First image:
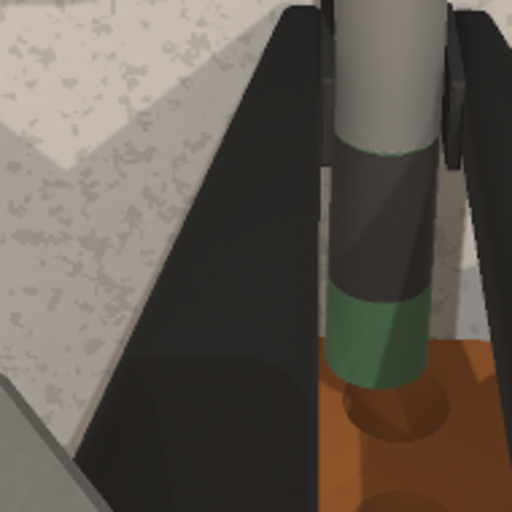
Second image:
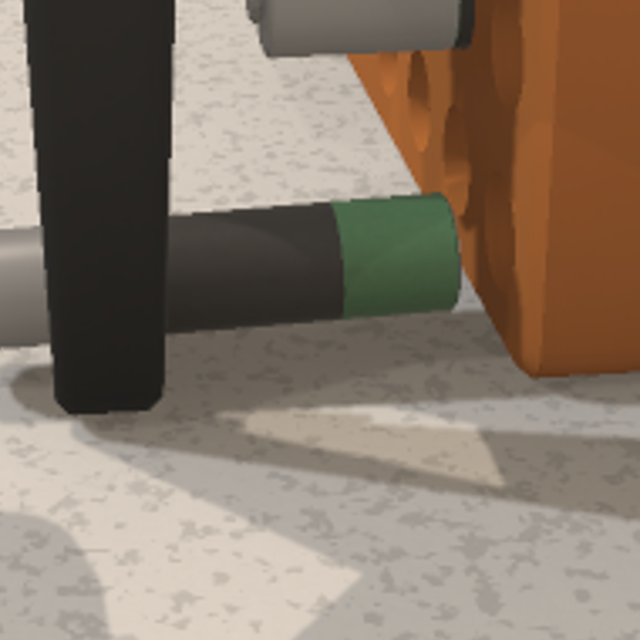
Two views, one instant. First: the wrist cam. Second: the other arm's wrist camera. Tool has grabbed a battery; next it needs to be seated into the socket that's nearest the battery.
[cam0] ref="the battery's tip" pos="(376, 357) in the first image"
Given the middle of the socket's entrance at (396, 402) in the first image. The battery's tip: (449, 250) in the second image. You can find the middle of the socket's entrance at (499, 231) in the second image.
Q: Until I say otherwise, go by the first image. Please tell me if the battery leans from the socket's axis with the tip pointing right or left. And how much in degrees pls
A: 0.2° right
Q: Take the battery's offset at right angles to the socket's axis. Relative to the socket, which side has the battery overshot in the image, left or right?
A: Left
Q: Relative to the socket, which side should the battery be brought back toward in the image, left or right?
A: Right
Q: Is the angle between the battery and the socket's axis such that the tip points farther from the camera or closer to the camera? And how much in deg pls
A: 1.9° closer
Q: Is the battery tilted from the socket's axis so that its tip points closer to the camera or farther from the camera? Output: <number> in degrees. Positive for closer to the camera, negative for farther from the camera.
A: +1.9
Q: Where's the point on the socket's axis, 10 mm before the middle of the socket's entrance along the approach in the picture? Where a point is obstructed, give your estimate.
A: (400, 320)
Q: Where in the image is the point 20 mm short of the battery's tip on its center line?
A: (383, 183)
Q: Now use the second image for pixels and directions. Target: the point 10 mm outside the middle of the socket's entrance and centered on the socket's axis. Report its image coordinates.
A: (388, 237)
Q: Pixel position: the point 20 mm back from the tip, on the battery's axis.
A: (223, 270)
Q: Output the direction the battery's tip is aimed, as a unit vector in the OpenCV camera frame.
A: [1.00, -0.08, 0.02]
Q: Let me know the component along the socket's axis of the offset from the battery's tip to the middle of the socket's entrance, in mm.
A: 5.0
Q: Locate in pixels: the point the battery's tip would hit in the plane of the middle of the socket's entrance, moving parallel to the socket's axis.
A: (505, 247)
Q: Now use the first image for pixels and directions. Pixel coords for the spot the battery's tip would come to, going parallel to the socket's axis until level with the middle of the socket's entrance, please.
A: (374, 397)
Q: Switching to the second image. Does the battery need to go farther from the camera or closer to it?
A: Farther from the camera, by 1.7 mm.
